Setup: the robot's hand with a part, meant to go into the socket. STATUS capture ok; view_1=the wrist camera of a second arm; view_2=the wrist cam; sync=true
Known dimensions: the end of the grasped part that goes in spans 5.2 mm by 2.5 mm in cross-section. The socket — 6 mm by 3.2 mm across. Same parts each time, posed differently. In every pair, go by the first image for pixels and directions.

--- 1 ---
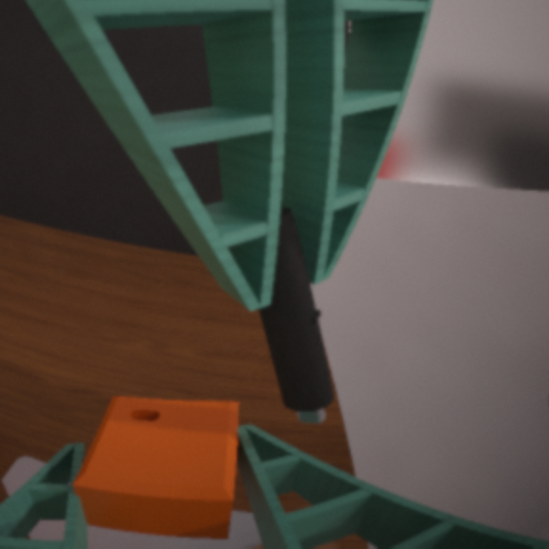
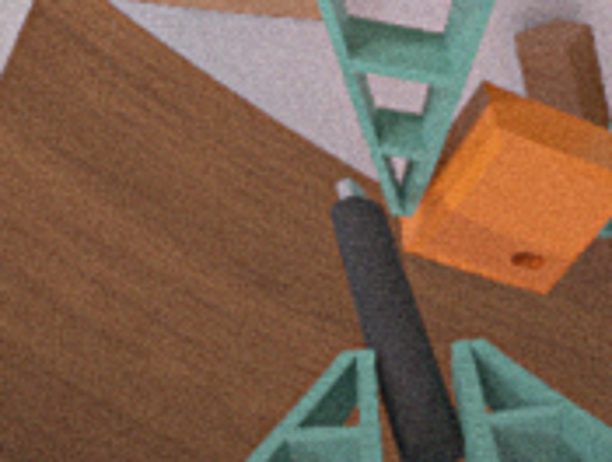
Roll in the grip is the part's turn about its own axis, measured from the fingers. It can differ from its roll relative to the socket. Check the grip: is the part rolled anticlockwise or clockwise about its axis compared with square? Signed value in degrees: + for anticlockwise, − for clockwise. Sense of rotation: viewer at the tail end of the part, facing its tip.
28

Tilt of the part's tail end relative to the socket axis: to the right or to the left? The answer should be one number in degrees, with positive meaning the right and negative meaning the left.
-15

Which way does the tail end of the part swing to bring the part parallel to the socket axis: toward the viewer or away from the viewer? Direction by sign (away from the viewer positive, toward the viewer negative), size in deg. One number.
-3
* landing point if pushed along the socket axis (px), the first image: [311, 421]

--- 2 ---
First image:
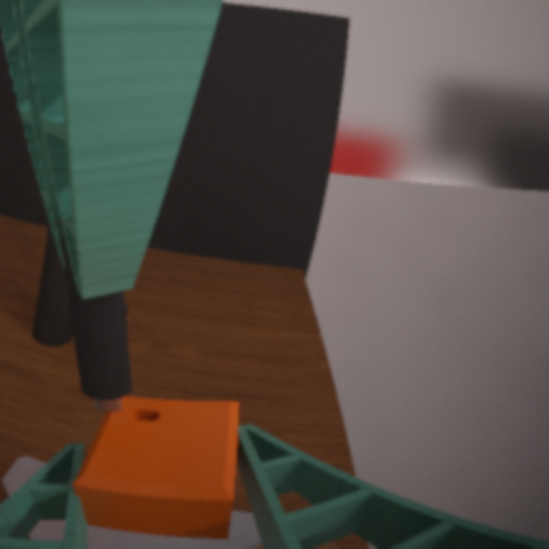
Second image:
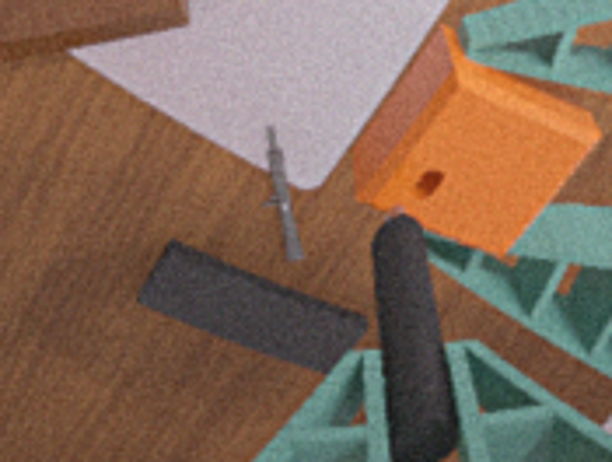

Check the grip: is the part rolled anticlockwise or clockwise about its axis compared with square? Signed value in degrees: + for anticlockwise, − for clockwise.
-23

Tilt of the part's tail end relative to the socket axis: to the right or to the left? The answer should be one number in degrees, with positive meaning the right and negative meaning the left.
1

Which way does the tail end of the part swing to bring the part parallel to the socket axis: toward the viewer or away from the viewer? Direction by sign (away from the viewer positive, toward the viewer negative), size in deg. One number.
0
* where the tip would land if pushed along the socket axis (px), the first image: [109, 408]

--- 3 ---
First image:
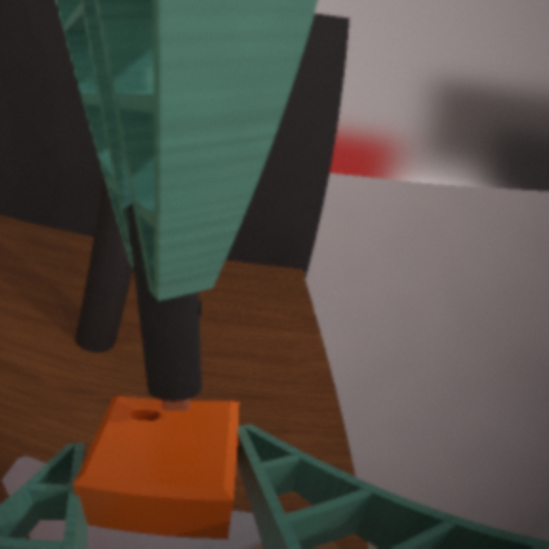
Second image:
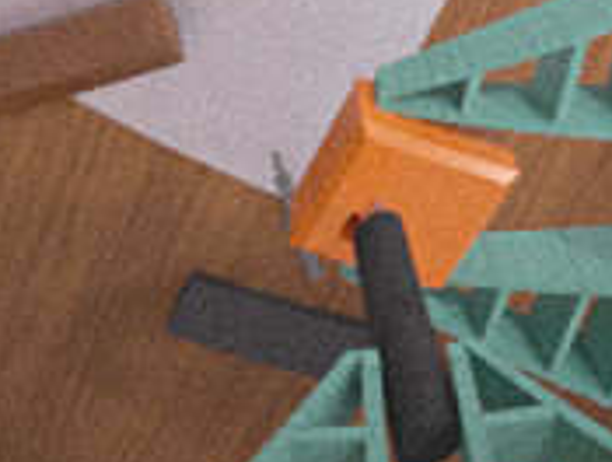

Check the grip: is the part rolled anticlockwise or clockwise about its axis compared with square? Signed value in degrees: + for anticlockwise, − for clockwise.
-23

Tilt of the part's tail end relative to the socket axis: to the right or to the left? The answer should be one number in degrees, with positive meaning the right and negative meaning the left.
-1

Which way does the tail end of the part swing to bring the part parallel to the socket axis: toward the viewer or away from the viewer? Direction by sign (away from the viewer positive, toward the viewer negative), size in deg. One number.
5
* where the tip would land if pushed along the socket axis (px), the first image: [176, 418]

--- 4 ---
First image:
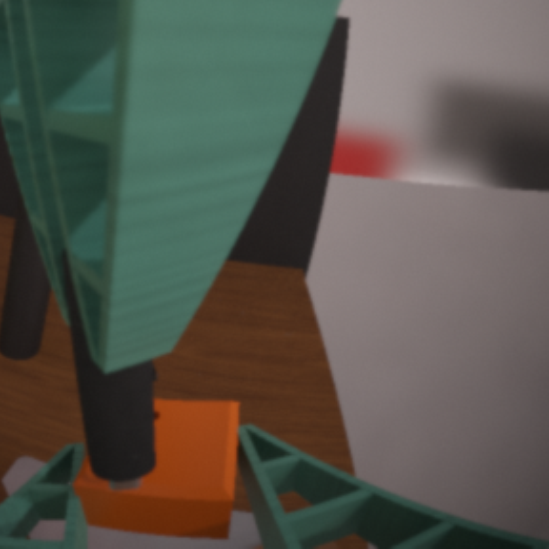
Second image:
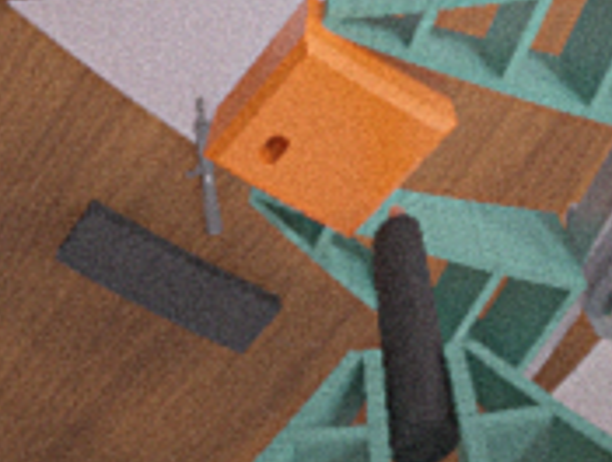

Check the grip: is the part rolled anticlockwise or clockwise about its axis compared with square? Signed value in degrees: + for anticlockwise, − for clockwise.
-18

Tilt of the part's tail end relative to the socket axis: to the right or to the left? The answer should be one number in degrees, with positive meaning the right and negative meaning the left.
1

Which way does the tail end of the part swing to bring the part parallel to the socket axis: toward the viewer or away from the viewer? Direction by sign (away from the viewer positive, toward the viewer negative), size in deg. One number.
0
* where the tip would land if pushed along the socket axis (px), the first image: [126, 492]

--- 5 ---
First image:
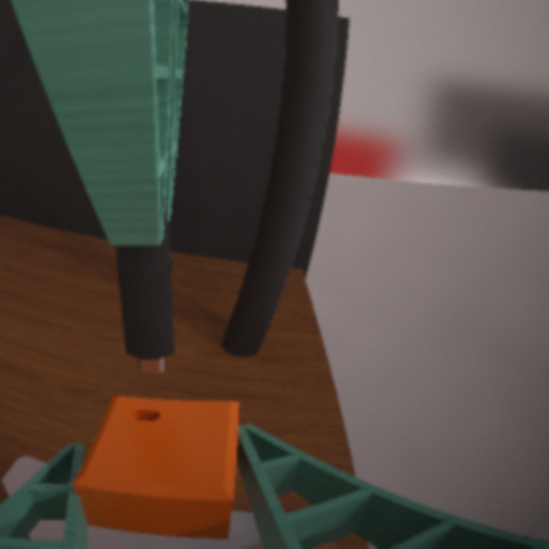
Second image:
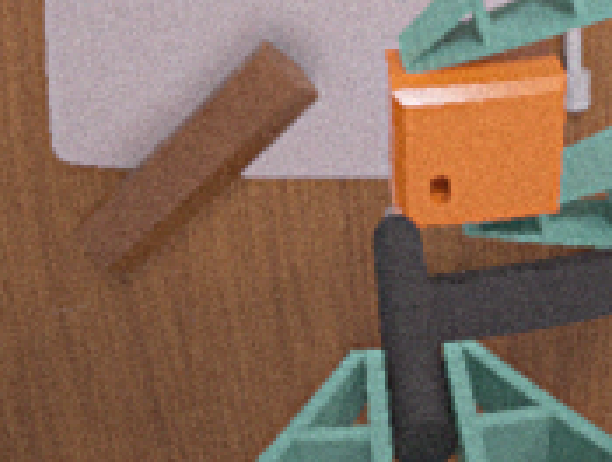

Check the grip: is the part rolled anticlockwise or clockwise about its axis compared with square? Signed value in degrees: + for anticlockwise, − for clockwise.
0

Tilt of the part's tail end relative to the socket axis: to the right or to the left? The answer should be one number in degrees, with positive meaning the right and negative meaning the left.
0

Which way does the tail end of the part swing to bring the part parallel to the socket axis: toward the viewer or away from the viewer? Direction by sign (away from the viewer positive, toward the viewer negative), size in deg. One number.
0
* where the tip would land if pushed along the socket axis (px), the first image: [153, 392]
